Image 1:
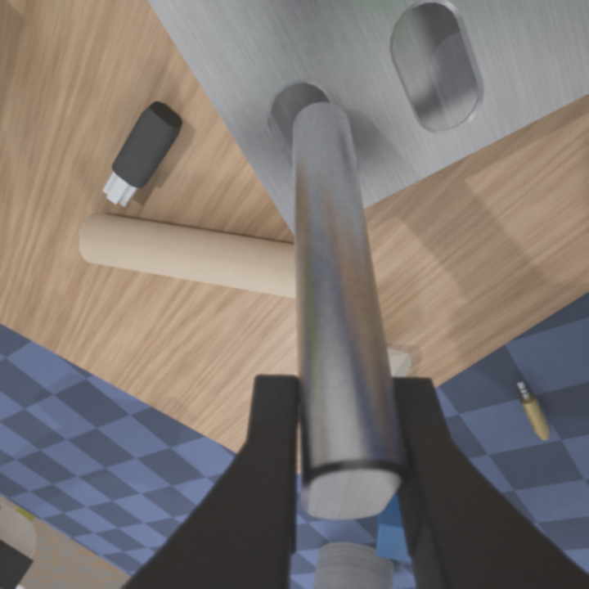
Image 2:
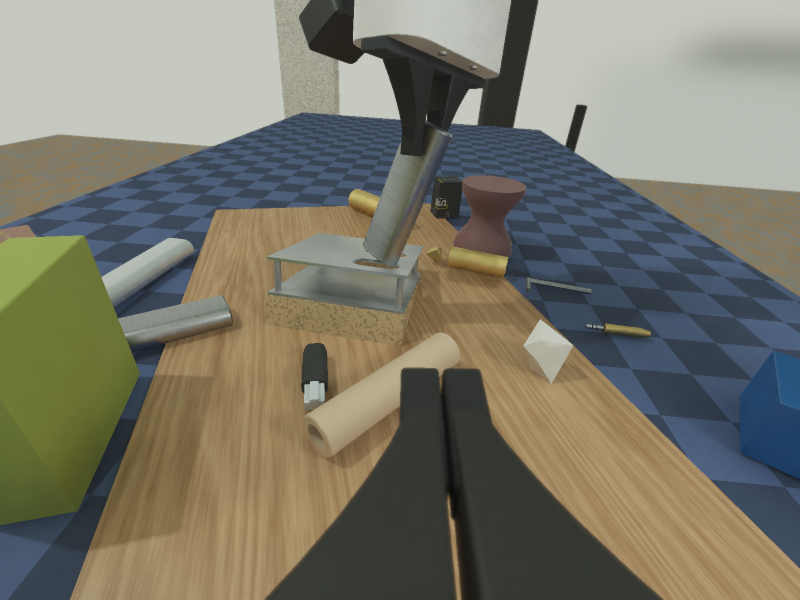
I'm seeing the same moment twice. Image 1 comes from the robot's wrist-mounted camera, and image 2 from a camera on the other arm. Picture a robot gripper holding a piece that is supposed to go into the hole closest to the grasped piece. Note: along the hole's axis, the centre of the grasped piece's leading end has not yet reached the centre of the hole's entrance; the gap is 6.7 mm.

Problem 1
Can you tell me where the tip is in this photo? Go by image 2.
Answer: x=379, y=255
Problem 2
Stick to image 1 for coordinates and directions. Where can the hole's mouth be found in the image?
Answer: x=314, y=141
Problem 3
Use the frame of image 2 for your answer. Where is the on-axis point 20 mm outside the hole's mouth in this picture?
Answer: x=378, y=237
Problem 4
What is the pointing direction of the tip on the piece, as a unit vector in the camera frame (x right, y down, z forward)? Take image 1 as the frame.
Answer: [-0.02, -0.79, 0.62]
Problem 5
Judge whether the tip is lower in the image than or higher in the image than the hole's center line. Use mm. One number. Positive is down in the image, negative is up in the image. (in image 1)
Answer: +1.3
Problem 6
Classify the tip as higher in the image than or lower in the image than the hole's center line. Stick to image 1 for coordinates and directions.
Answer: Lower
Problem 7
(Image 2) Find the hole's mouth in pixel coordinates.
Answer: x=376, y=263
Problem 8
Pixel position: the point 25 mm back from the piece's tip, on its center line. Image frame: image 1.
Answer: x=324, y=207
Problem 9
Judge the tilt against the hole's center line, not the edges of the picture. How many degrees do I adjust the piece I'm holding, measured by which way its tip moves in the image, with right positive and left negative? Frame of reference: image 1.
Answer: 1.5°
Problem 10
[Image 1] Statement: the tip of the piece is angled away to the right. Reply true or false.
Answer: false
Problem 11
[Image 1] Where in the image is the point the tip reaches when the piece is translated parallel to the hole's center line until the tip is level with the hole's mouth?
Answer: x=318, y=146
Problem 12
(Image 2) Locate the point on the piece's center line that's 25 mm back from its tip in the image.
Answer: x=391, y=226
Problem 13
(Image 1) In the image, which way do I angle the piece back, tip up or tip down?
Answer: Tip down
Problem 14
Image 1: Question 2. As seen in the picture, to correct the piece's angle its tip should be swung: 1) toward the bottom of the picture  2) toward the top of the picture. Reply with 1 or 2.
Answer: 1
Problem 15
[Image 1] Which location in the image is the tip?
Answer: x=319, y=151
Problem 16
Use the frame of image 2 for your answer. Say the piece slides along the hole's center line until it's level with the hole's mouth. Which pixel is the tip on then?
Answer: x=378, y=263
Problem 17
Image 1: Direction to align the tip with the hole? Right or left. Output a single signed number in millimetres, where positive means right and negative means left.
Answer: -1.2
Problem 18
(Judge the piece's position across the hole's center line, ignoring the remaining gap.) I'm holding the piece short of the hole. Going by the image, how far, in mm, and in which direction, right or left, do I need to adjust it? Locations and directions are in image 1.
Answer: 1.2 mm, left
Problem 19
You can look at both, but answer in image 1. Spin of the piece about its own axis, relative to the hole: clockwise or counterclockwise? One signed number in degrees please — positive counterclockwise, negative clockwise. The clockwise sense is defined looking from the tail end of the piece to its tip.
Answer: -30.0
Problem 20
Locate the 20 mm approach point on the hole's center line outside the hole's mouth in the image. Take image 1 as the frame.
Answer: x=316, y=160
